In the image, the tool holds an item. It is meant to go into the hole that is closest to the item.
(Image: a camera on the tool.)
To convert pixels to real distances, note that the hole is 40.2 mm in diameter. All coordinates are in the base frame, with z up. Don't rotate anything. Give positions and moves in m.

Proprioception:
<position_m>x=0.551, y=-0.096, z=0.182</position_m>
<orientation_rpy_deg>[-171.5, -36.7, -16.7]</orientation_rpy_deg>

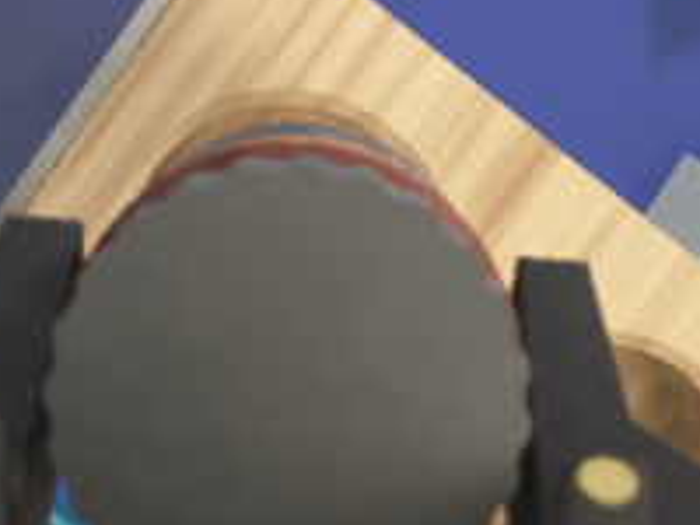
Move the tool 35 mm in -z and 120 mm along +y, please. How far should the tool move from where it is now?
x=0.000, y=0.120, z=-0.035
